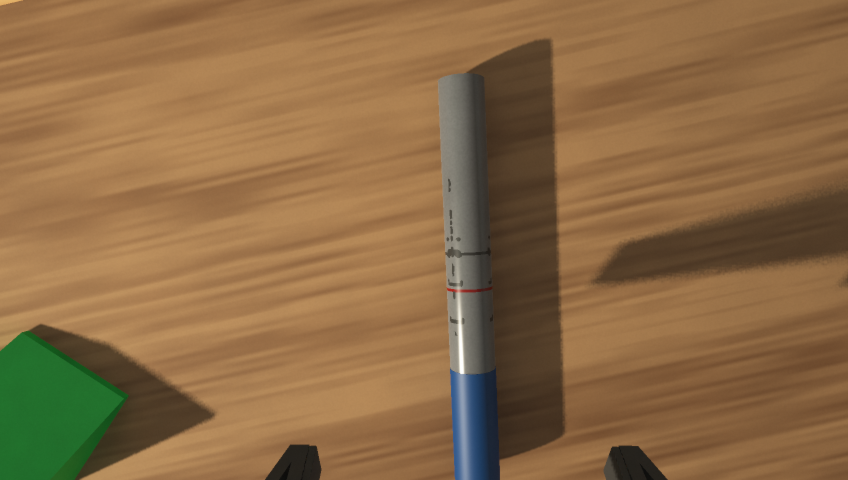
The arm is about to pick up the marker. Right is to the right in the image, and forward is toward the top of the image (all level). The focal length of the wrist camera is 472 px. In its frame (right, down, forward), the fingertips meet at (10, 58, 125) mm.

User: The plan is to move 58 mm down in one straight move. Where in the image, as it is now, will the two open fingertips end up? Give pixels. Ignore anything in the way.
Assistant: (352, 381) and (549, 381)

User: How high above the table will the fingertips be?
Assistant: -7 mm

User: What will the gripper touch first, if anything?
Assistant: The table

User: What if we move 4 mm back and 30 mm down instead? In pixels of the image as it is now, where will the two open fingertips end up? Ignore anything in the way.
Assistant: (340, 423) and (571, 424)

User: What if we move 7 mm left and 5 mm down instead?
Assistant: (297, 448) and (574, 449)

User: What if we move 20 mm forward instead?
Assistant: (318, 383) and (608, 384)
